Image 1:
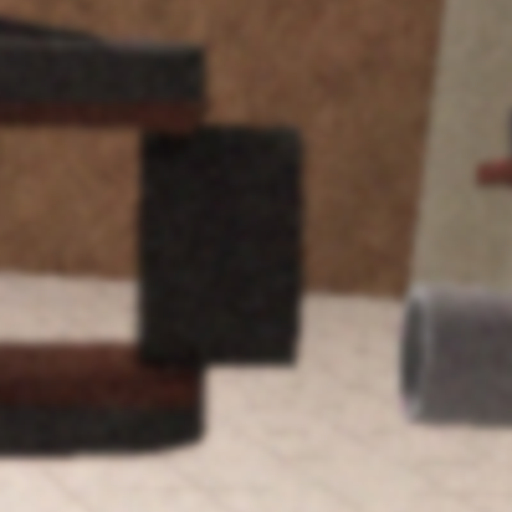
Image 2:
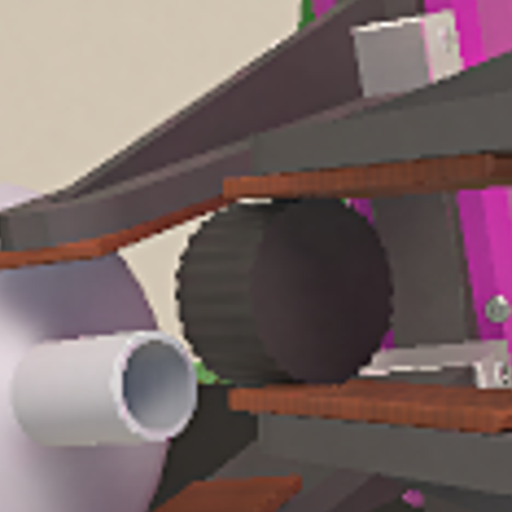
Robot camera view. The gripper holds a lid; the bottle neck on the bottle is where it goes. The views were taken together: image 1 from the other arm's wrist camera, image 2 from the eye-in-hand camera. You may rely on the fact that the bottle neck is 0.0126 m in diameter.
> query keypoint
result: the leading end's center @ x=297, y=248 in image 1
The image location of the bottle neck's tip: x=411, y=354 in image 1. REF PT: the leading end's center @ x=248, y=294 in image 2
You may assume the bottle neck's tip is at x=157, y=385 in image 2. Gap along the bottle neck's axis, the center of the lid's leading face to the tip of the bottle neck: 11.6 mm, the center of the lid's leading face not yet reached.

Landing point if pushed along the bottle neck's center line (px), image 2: x=179, y=303
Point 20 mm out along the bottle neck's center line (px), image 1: x=181, y=338
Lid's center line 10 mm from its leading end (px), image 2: x=306, y=292
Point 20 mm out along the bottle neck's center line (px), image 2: x=280, y=375
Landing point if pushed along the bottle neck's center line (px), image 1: x=433, y=259
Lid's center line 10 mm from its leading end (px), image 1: x=174, y=244

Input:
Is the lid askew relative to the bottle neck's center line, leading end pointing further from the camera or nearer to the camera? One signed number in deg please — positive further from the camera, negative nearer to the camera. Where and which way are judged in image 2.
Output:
6

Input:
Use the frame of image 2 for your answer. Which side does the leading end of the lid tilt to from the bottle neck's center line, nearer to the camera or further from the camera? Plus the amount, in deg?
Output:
Further, 6°

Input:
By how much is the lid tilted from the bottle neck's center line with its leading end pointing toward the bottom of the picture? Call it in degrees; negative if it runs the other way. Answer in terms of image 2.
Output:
-3

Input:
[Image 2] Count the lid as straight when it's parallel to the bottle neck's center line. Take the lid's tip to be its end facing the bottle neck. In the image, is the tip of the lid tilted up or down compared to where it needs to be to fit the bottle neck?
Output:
up
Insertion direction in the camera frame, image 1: [0.95, 0.05, 0.32]

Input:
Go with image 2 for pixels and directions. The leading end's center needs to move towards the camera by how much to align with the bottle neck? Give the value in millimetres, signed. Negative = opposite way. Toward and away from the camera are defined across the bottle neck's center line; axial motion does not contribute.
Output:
4.7

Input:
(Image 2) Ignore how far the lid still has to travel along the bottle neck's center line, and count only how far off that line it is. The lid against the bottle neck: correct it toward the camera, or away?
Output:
toward the camera
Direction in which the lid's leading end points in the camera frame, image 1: [0.98, 0.02, 0.22]
